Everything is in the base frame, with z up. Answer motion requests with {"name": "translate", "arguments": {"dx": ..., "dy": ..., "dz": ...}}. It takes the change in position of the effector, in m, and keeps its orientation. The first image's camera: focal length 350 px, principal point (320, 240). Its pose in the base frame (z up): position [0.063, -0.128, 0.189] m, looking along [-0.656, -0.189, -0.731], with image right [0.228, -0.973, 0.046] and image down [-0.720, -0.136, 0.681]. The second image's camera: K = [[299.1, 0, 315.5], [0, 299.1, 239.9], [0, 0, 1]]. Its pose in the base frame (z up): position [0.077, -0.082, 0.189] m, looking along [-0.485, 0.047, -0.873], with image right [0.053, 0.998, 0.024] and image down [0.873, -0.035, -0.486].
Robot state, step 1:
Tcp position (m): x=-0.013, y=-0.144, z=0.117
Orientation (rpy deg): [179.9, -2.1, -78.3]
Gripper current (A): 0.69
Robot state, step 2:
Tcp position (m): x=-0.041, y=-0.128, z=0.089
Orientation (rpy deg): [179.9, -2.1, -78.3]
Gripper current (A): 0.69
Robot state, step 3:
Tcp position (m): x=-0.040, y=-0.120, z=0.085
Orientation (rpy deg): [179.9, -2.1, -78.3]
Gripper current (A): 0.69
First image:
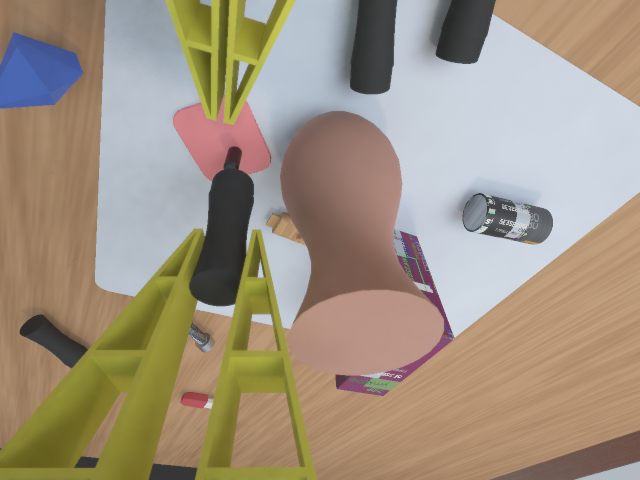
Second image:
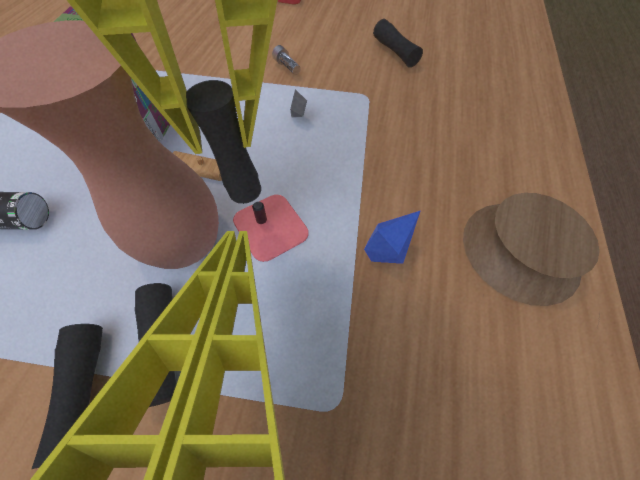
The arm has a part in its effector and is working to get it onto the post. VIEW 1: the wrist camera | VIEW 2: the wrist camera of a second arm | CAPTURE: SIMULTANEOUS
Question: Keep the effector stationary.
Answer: {"name": "translate", "arguments": {"dx": 0.000, "dy": 0.000, "dz": 0.000}}

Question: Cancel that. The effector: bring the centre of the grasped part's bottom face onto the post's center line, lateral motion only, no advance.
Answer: {"name": "translate", "arguments": {"dx": -0.006, "dy": 0.004, "dz": 0.000}}
